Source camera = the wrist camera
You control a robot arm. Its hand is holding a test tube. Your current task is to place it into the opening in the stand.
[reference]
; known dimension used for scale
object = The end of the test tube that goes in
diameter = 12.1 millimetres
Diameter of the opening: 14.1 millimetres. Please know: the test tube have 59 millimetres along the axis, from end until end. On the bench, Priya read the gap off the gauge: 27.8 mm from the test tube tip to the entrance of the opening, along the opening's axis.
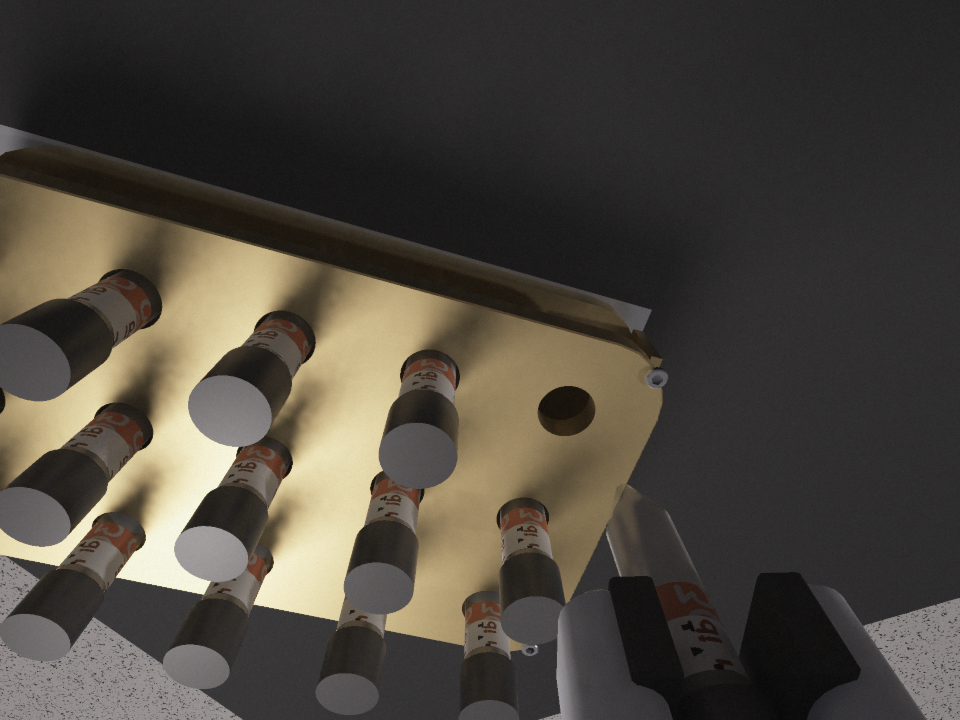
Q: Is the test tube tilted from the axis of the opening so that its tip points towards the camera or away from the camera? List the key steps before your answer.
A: Tip at (623, 489)
30 mm back along its center line: (673, 614)
If it were straight, that would be at (668, 610)
The difference has a component of 6.0 px away from the camera
At about 4.57 px/mm, that's 6.0 / 4.57 = 1.3 mm
Its tail end leans asin(1.3 / 30) = 2° that way, so its tip points towards the camera
=> Towards

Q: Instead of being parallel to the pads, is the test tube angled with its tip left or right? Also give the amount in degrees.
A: Left, 3 deg

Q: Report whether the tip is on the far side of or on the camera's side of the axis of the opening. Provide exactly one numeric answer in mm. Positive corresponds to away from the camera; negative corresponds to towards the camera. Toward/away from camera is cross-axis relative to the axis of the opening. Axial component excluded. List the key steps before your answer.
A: Tip at (623, 489), opening at (566, 411)
Gap along the axis ≈ 27.8 mm
Pushed straight in, it lands at (597, 419)
Its miss has a component of 16.4 px away from the camera
Scale that way ≈ 3.52 px/mm
Offset = 16.4 / 3.52 = 4.7 mm
=> 4.7

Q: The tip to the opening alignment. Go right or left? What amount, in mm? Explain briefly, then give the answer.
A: Tip at (623, 489), opening at (566, 411)
Gap along the axis ≈ 27.8 mm
Pushed straight in, it lands at (597, 419)
Its miss has a component of 26.5 px right
Scale that way ≈ 4.14 px/mm
Offset = 26.5 / 4.14 = 6.4 mm
=> Left, 6.4 mm
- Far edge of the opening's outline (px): (574, 434)
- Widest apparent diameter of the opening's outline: 58 px
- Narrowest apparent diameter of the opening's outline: 50 px
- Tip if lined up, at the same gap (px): (586, 481)
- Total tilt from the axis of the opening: 3 deg
